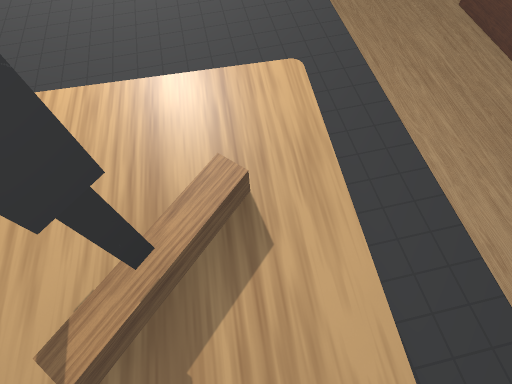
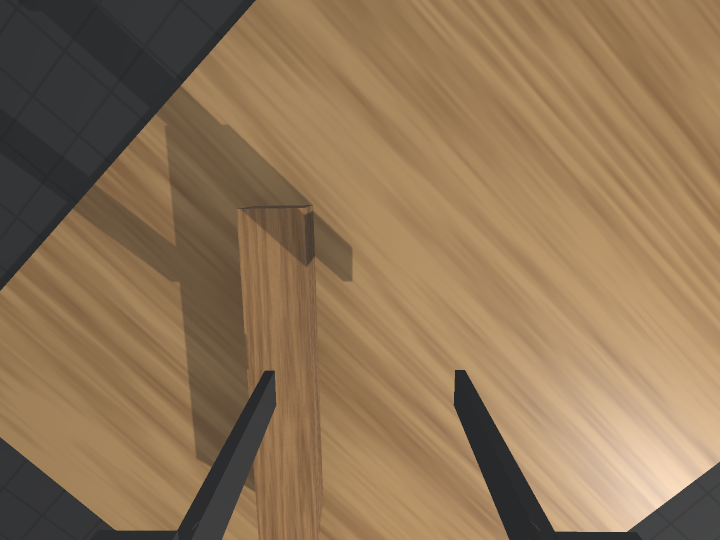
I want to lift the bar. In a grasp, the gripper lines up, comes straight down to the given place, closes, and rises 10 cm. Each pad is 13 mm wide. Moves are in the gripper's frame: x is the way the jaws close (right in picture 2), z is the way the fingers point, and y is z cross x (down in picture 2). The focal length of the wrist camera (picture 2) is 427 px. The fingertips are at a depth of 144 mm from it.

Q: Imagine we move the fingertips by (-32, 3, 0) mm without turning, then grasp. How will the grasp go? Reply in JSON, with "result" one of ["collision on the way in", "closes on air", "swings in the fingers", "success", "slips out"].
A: {"result": "closes on air"}

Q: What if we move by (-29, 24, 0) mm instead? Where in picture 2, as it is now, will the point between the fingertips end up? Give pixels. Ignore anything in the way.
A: (282, 450)

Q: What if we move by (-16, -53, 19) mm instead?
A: (320, 226)

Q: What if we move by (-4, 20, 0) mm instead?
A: (353, 439)

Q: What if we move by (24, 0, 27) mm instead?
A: (424, 356)
